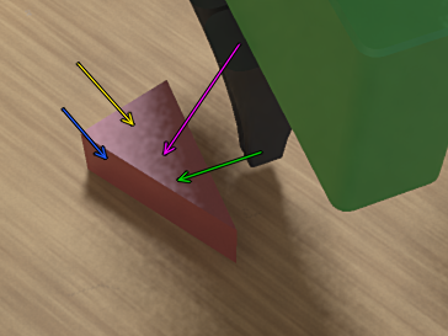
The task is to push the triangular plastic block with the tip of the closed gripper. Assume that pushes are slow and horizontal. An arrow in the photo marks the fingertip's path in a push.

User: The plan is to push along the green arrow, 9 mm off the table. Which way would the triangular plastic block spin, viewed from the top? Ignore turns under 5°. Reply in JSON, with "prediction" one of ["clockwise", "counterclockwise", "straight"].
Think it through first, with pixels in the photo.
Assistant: The push goes from [261, 152] to [178, 180].
In the photo, it goes mostly left.
The center of mass is at [161, 163].
The push's line passes below the center of mass.
Pushing left, below the center of mass, turns it clockwise.
Answer: {"prediction": "clockwise"}
